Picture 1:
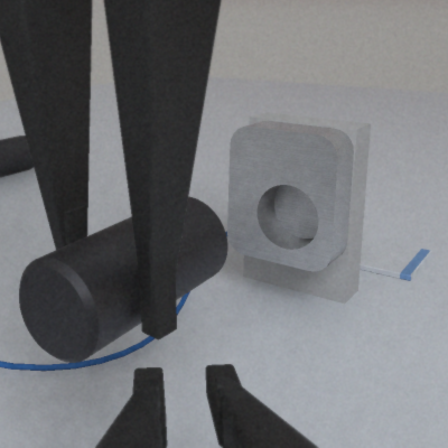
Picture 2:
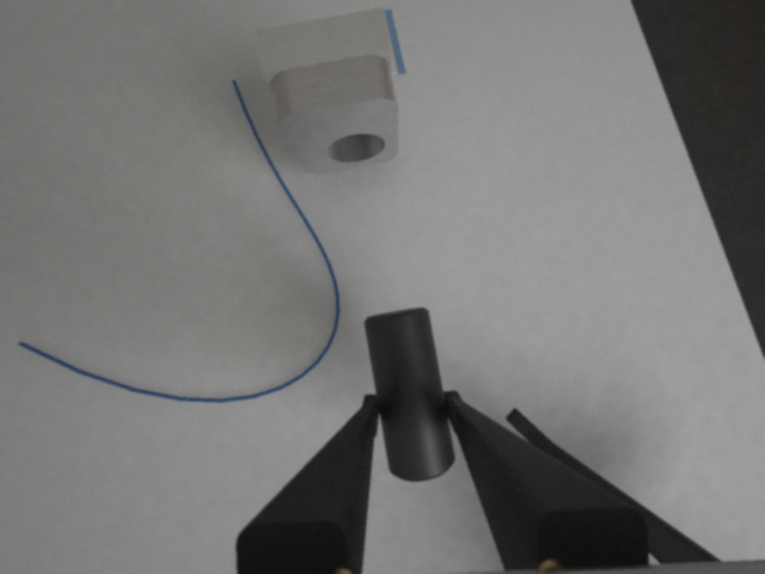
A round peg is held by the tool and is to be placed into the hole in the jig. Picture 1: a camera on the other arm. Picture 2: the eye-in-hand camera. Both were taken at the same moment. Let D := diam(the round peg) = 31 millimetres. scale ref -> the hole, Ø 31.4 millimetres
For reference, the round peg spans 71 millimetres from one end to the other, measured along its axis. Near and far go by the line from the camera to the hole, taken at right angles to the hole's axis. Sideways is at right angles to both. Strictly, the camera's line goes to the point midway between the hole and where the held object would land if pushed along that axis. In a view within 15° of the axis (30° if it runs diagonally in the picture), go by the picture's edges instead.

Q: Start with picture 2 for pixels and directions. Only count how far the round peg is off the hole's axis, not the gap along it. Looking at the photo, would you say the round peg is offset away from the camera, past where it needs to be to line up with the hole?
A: No

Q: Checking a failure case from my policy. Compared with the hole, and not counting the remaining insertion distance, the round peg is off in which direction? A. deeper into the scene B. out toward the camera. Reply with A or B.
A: B

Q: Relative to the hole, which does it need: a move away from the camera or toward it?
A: away

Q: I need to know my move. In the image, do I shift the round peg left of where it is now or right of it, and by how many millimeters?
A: Left of it, 4.2 mm

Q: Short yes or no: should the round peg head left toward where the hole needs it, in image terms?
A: Yes

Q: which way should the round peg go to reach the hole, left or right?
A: left

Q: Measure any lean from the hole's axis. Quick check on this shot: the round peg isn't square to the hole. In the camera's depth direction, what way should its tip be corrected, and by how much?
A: Away from the camera, 2°

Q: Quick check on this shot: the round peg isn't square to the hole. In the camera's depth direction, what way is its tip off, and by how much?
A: Toward the camera, 2°

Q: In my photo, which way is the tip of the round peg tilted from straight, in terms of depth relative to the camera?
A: Toward the camera
